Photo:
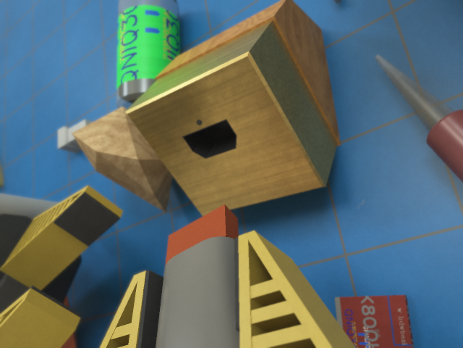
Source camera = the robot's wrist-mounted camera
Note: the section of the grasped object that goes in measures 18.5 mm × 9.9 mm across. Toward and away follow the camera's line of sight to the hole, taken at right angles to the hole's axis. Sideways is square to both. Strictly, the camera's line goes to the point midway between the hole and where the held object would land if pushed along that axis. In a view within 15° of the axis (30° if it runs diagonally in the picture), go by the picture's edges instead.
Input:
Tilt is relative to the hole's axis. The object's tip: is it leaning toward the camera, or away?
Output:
away
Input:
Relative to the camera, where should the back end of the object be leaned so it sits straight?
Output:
Away from the camera
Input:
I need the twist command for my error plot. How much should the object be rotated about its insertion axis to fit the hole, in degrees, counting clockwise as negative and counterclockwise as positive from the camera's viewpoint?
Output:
-2°
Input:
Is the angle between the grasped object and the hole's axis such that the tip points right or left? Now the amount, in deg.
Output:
Left, 17 degrees
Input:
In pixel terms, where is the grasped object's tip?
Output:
[207, 230]
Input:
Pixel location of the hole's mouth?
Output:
[212, 141]
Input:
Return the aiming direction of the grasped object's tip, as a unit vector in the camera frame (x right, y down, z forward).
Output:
[-0.04, -0.58, 0.81]
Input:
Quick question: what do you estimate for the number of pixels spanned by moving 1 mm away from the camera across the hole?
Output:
2.2
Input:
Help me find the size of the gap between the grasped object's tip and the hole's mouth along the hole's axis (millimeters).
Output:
38.3 mm
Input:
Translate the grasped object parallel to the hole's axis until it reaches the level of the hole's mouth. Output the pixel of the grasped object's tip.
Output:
[249, 150]
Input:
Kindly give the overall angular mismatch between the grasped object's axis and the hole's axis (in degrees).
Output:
22 degrees
